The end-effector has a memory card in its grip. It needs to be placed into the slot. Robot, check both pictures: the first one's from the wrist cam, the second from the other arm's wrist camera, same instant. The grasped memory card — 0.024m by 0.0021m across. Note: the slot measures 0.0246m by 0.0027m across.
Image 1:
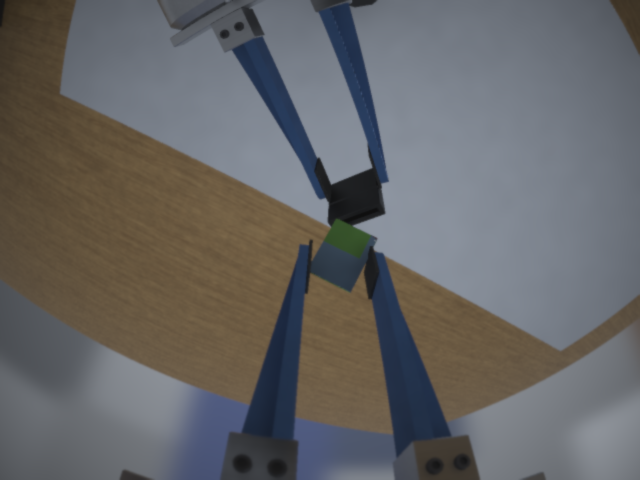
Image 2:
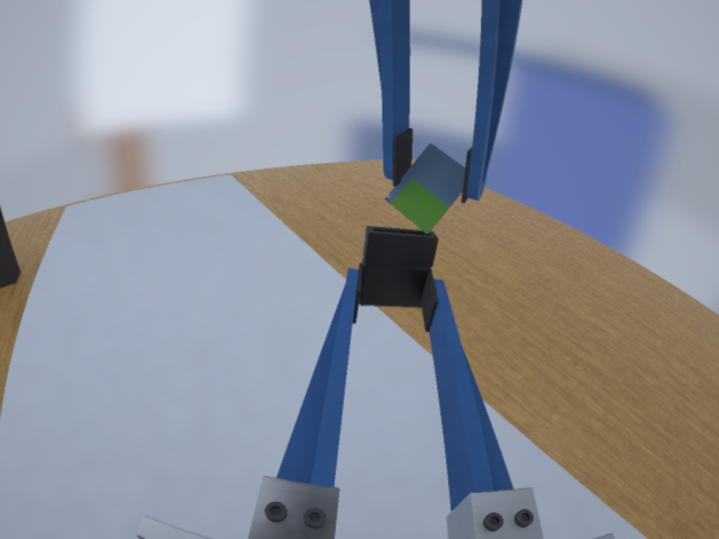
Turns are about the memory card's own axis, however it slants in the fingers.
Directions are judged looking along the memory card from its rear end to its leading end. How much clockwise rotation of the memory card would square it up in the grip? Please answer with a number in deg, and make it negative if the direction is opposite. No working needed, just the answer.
5
